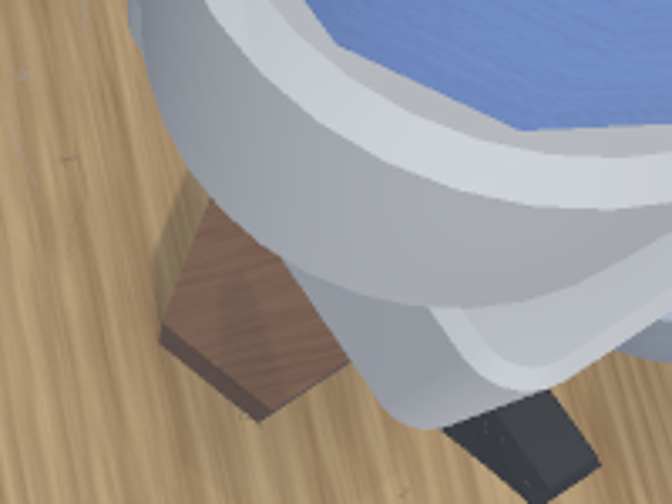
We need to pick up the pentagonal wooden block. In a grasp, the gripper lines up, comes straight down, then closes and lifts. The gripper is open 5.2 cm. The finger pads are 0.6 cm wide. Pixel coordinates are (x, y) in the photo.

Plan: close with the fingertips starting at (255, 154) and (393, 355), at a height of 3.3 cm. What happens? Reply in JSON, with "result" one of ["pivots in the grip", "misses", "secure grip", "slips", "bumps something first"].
{"result": "misses"}
